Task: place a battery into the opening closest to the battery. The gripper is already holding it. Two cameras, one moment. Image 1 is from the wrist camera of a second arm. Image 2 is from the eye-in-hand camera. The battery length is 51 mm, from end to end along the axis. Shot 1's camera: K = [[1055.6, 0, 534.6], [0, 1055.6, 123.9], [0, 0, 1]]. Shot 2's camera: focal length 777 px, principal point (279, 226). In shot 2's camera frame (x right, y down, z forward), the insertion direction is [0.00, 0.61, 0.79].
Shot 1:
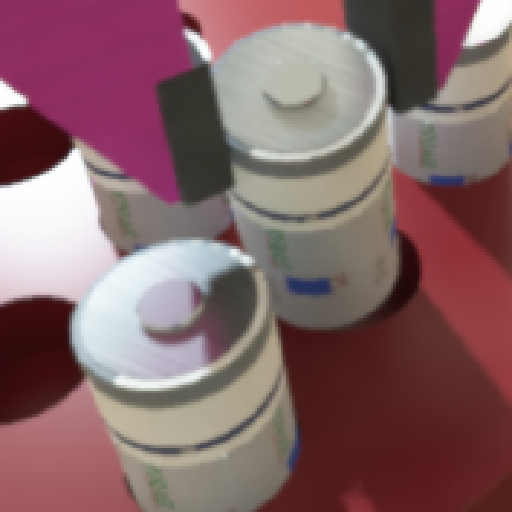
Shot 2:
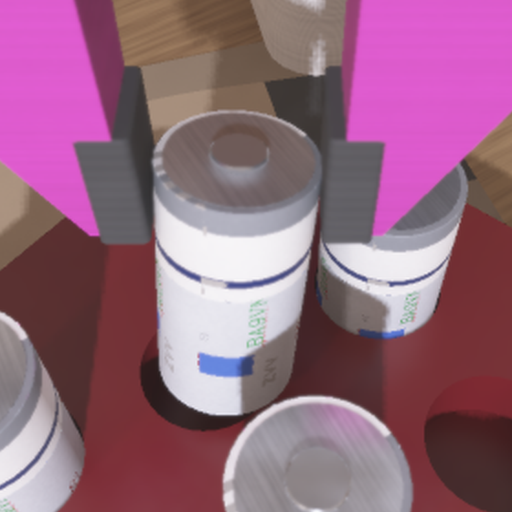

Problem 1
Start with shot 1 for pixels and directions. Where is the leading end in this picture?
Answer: (326, 264)

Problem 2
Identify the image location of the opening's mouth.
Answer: (349, 271)

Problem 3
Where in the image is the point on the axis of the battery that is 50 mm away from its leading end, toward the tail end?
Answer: (294, 87)

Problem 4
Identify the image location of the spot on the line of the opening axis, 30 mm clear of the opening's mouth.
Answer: (334, 152)

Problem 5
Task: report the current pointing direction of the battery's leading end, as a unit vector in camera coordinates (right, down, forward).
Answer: [-0.06, 0.62, 0.78]

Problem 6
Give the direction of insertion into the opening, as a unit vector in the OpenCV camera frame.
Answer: [-0.03, 0.76, 0.65]

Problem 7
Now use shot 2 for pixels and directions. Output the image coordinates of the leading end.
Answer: (226, 359)

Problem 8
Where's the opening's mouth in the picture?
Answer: (208, 366)

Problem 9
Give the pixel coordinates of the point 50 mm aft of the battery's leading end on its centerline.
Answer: (239, 157)

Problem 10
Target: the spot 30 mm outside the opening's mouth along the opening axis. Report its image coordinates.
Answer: (194, 283)

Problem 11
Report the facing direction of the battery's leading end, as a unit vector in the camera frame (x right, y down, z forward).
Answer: [-0.09, 0.73, 0.67]

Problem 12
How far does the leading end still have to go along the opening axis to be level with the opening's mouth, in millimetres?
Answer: 4.0 mm

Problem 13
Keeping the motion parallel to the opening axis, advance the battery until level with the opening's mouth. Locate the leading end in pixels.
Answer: (227, 369)

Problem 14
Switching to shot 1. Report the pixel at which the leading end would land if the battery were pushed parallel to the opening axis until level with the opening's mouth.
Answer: (328, 279)

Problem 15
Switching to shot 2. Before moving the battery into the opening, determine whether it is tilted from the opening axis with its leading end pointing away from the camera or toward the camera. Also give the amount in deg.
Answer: toward, 9°

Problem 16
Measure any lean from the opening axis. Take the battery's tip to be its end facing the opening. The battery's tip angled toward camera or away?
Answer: toward

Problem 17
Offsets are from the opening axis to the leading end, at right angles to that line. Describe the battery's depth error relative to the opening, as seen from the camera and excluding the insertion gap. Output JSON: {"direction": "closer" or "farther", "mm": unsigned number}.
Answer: {"direction": "closer", "mm": 1.3}

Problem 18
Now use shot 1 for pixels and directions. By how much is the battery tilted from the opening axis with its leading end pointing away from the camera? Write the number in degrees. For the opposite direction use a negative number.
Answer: 11

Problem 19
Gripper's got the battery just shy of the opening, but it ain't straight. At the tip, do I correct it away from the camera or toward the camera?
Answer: Toward
